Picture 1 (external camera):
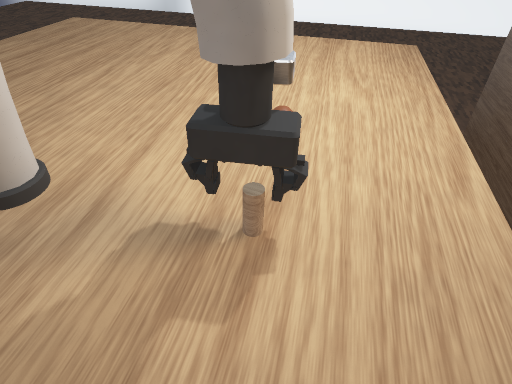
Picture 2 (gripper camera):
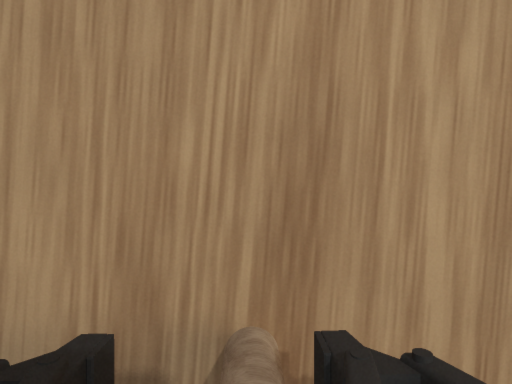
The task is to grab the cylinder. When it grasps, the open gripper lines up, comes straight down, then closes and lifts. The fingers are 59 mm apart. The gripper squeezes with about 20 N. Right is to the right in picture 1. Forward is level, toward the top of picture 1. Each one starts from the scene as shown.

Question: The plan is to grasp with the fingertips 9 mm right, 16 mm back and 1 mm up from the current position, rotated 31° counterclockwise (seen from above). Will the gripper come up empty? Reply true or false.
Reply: false

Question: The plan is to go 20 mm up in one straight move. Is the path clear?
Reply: Yes.
